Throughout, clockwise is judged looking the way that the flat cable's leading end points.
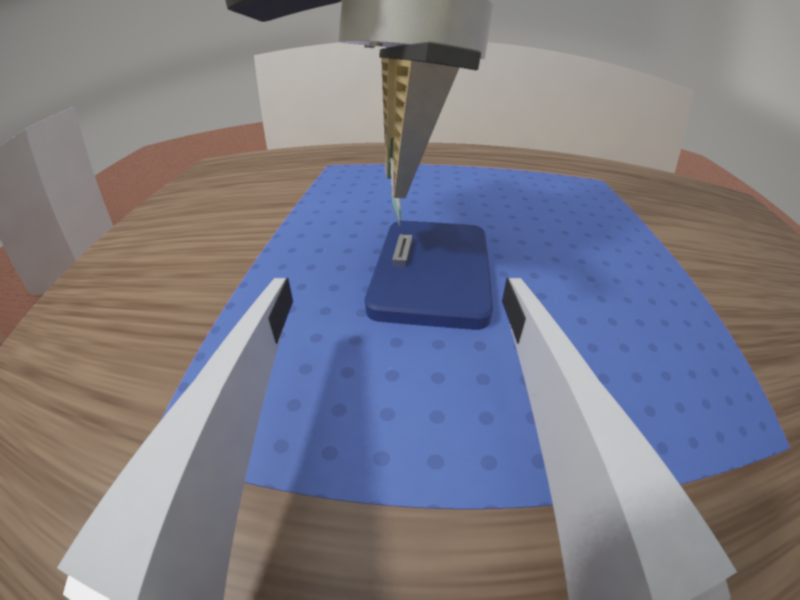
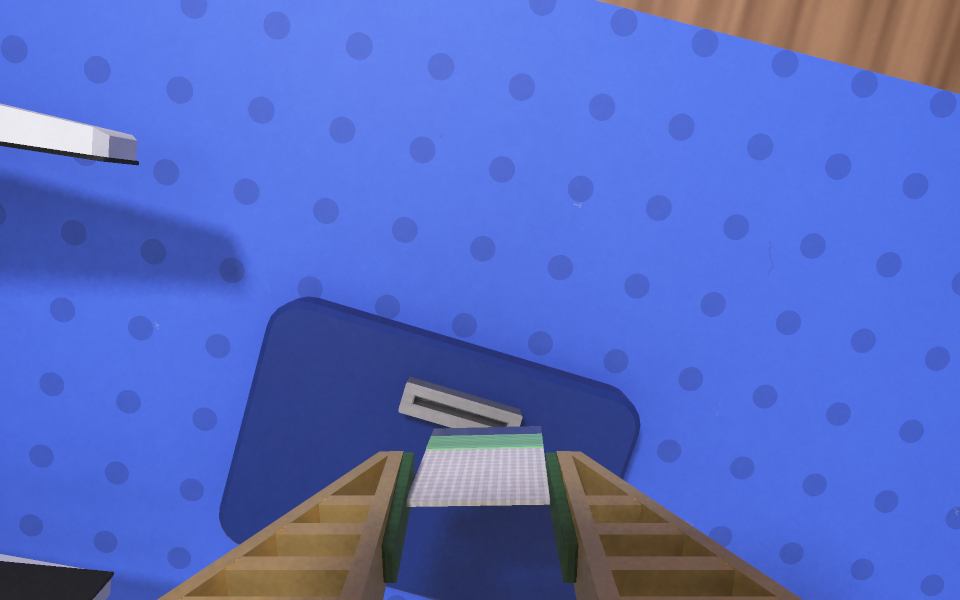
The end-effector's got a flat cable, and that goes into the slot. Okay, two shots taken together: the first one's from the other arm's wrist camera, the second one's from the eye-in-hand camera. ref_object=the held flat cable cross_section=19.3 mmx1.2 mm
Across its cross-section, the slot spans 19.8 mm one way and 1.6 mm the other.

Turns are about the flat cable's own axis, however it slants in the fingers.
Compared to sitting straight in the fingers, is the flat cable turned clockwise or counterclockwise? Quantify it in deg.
Counterclockwise, 3°
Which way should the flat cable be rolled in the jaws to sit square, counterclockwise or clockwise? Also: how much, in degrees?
Clockwise, 3°
